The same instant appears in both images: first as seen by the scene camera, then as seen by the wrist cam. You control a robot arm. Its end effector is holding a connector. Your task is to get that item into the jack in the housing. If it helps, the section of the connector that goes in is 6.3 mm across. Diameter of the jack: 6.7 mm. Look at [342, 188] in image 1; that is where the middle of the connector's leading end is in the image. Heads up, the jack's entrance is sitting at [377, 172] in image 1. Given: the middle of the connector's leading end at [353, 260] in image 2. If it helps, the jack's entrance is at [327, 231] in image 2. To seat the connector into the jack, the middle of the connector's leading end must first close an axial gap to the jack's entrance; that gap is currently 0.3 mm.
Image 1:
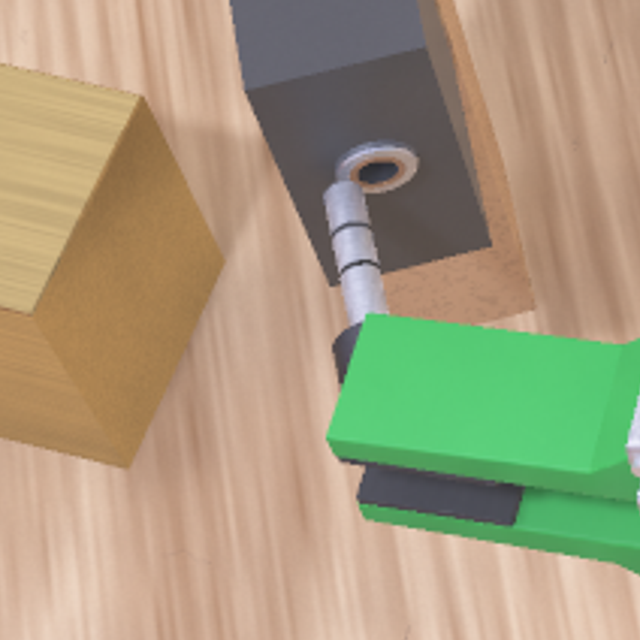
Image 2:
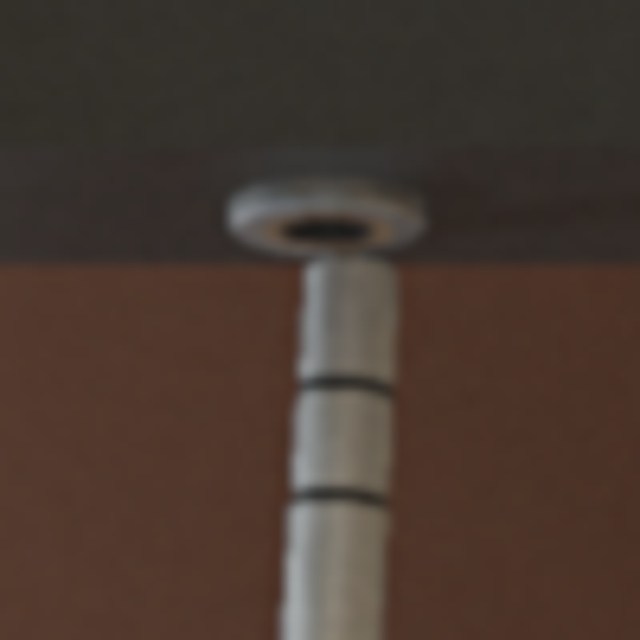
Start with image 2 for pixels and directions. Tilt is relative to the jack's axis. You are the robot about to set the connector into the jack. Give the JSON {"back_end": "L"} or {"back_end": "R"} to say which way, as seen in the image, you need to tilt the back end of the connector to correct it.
{"back_end": "R"}
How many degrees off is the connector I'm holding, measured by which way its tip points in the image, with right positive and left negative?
3°
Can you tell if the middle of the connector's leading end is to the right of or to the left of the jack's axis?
right
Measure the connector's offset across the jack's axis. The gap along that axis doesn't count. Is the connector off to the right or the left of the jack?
It's off to the right.
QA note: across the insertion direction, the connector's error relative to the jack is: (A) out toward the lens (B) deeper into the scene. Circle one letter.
B
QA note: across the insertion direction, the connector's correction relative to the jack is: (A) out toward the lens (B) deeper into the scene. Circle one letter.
A
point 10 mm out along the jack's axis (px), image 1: [387, 223]
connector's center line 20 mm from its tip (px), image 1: [363, 289]
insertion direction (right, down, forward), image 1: [-0.27, -0.79, 0.55]
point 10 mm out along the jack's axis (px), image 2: [327, 377]
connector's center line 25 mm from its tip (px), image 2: [333, 627]
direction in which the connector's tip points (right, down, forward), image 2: [0.06, -0.89, 0.45]
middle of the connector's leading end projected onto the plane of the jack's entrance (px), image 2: [353, 256]
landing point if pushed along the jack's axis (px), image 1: [342, 187]
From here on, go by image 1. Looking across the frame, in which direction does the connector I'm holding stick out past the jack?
To the left.
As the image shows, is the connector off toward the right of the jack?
No
